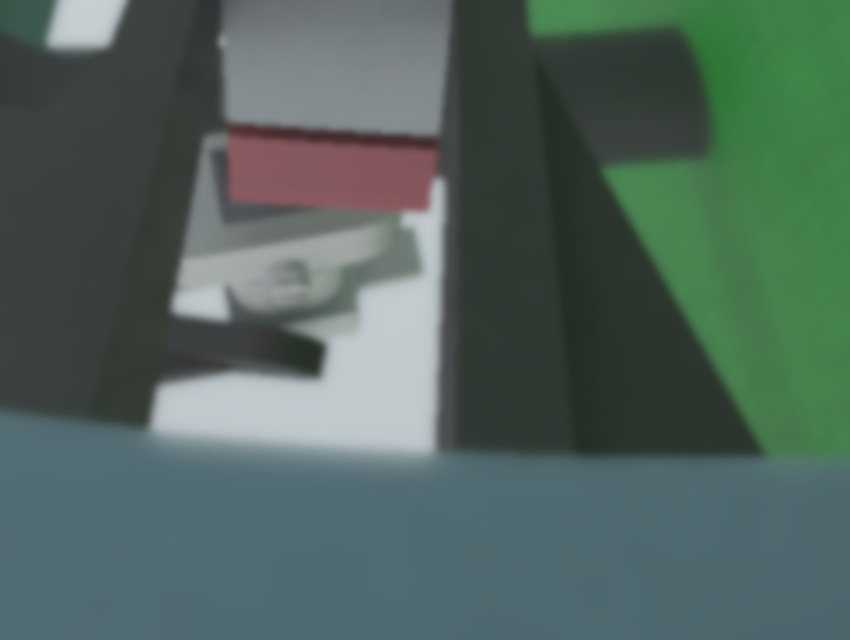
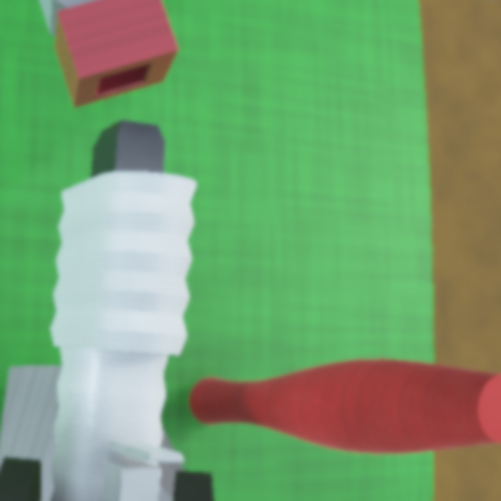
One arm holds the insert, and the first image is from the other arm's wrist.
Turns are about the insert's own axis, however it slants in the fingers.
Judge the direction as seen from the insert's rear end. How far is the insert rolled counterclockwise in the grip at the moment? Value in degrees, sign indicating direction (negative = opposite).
-22

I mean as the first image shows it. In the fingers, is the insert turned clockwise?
No

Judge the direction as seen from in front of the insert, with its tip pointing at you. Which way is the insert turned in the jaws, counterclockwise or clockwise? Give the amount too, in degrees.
Counterclockwise, 22 degrees

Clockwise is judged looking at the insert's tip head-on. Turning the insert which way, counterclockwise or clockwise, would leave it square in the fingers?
Clockwise
